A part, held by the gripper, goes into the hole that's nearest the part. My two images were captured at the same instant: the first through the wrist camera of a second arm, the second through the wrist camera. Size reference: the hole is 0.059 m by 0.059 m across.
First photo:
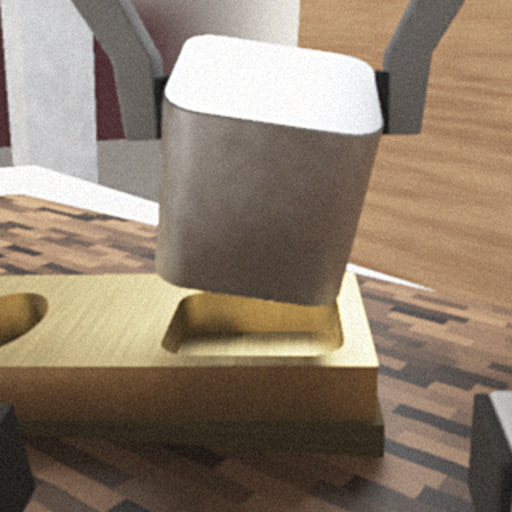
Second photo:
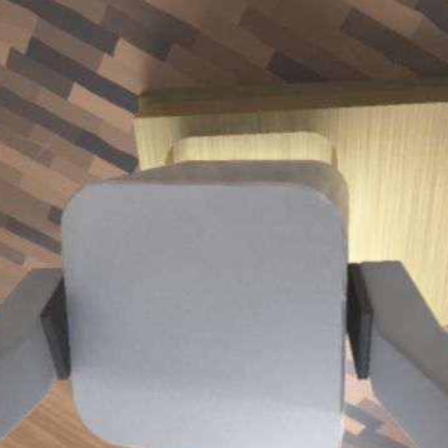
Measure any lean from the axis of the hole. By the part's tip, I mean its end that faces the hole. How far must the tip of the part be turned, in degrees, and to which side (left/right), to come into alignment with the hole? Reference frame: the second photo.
11 degrees, left
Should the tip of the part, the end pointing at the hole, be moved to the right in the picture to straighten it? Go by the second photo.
No
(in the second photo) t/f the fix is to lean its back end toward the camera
false
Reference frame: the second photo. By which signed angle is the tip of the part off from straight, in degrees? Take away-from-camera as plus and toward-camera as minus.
+17°
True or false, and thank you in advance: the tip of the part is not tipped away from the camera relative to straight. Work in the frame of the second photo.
False
